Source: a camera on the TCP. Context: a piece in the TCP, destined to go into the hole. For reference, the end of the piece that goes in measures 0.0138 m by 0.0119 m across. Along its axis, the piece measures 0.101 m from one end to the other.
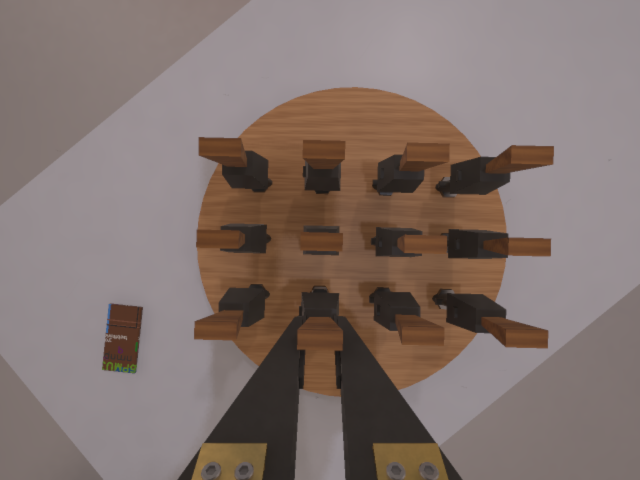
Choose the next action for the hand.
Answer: It's lined up and straight, so slide it straight in.
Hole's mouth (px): (319, 295)
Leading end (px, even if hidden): (319, 296)
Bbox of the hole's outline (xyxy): [308, 285, 330, 305]
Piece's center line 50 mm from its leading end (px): (320, 311)
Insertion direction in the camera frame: [0.00, -0.01, 1.00]
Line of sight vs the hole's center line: 9 degrees
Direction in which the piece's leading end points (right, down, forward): [0.00, 0.00, 1.00]
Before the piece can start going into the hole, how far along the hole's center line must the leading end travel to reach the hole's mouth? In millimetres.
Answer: Can't tell exactly from nearly end-on: about 0 to 14 mm. A side view would help.
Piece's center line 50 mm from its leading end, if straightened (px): (319, 312)
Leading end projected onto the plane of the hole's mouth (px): (319, 295)
